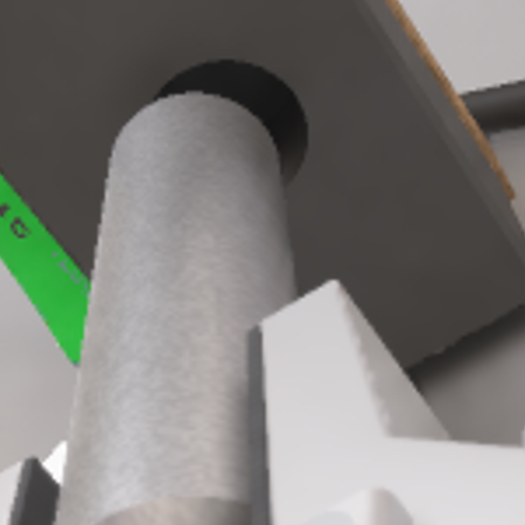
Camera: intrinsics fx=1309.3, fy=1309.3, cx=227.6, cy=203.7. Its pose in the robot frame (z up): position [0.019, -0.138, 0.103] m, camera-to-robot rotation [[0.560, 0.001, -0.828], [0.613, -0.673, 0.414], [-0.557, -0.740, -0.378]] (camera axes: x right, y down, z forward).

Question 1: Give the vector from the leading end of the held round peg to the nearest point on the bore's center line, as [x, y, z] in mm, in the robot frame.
[2.3, 2.6, -1.6]
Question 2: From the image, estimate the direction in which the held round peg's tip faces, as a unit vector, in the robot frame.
[-0.76, 0.65, -0.02]
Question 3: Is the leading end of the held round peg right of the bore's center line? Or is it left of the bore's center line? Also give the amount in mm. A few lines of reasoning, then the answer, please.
Tip at (194, 166), bore at (225, 138)
Gap along the axis ≈ 7.1 mm
Pushed straight in, it lands at (194, 142)
Its miss has a component of 30.7 px left
Scale that way ≈ 8.06 px/mm
Offset = 30.7 / 8.06 = 3.8 mm
So: 3.8 mm left
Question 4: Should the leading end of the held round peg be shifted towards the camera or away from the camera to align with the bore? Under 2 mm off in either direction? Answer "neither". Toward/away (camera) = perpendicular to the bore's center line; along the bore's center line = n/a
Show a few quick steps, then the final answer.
Tip at (194, 166), bore at (225, 138)
Gap along the axis ≈ 7.1 mm
Pushed straight in, it lands at (194, 142)
Its miss has a component of 3.9 px away from the camera
Scale that way ≈ 7.4 px/mm
Offset = 3.9 / 7.4 = 0.5 mm
So: neither
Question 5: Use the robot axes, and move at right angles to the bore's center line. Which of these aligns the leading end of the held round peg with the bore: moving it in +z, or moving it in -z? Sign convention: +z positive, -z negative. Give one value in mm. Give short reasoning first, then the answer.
Move right ≈ 3.8 mm, along [0.55, 0.63, -0.55]
Move away from the camera ≈ -0.5 mm, along [-0.36, -0.41, -0.84]
z: 3.8 × -0.55 + -0.5 × -0.84 = -1.7 mm
So: -1.7
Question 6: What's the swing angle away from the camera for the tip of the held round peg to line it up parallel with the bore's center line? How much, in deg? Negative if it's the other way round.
-1
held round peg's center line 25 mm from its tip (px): (194, 264)
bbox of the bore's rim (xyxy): [142, 60, 307, 212]
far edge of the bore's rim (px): (226, 212)
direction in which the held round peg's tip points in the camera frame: [-0.02, -0.43, 0.90]
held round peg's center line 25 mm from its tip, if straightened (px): (194, 268)
